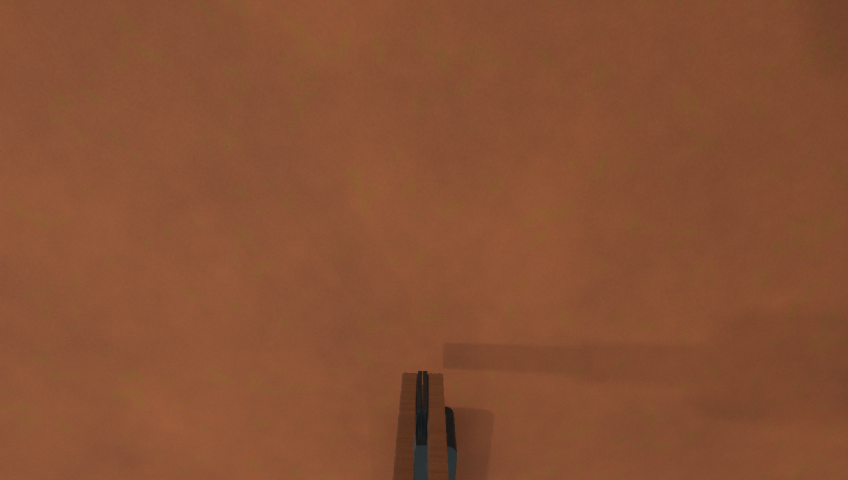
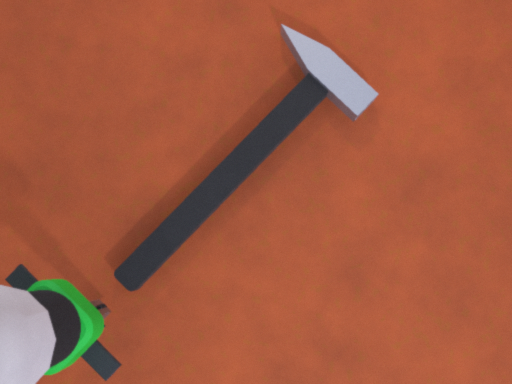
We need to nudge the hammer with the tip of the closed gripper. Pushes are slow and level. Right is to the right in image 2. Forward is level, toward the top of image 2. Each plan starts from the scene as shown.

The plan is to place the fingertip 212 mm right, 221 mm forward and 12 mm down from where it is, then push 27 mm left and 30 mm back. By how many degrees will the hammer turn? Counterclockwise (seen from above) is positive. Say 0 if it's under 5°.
0

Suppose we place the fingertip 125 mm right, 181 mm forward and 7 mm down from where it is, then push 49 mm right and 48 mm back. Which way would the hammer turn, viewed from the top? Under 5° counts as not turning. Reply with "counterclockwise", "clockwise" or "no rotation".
counterclockwise

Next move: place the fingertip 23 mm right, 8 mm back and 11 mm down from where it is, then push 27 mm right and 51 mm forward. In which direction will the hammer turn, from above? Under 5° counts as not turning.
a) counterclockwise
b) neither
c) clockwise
b

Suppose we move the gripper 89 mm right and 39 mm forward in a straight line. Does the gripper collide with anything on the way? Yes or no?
Yes

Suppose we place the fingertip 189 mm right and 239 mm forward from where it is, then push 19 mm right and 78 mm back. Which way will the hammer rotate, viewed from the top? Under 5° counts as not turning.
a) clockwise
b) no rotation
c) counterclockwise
a

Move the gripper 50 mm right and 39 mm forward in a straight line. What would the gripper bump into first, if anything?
The hammer

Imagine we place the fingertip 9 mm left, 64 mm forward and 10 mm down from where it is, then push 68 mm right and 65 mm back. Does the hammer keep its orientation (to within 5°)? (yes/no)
no

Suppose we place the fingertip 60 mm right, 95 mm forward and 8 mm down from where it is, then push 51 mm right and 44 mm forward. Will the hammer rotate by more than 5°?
No

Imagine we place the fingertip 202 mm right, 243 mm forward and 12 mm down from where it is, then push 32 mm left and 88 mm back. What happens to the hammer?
It slides along with almost no turn.
